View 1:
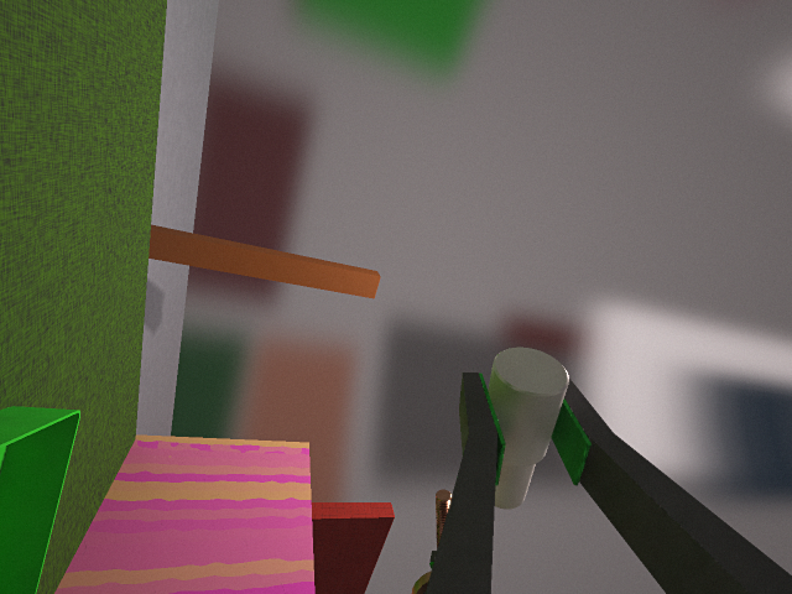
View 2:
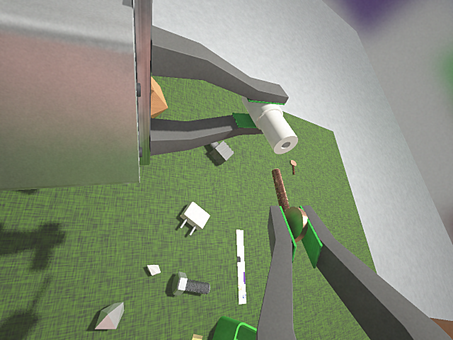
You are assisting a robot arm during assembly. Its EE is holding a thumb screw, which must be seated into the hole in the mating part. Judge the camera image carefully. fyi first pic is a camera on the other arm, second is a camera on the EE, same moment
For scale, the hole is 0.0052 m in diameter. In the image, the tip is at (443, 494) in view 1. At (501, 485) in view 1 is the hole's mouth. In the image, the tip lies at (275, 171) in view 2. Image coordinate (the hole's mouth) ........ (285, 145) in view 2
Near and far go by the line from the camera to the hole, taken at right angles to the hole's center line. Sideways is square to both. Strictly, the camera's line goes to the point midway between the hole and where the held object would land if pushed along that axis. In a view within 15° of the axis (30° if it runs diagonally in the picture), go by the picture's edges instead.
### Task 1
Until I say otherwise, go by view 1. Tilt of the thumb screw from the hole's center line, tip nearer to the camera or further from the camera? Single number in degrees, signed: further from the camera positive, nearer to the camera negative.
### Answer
16.8

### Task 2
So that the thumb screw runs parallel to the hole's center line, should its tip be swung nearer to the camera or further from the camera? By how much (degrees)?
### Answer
16.8 degrees nearer

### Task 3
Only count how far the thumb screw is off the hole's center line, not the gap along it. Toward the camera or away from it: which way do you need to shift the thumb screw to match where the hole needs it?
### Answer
Away

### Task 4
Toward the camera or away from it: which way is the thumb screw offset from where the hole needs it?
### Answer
Toward

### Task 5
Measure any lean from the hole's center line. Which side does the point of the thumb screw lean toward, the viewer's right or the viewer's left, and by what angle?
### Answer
The viewer's left, 9.2°

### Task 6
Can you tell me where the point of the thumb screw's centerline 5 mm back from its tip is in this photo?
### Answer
(443, 509)

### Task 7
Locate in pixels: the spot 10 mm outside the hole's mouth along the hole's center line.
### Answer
(496, 505)

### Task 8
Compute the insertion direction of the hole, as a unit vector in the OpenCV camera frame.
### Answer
[0.01, -0.87, -0.49]

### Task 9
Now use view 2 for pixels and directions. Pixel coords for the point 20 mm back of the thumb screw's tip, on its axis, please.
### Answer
(282, 200)

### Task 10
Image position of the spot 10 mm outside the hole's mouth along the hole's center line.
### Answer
(295, 159)

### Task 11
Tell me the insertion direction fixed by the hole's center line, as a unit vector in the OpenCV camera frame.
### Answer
[-0.31, -0.78, 0.54]

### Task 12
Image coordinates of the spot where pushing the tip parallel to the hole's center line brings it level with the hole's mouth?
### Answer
(272, 164)

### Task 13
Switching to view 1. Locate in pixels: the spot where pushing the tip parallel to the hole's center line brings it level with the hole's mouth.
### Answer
(444, 485)

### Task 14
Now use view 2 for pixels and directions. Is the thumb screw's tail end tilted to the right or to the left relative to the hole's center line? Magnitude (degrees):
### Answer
10.9 degrees left

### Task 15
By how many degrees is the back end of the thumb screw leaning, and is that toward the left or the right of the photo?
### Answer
10.9°, toward the left.
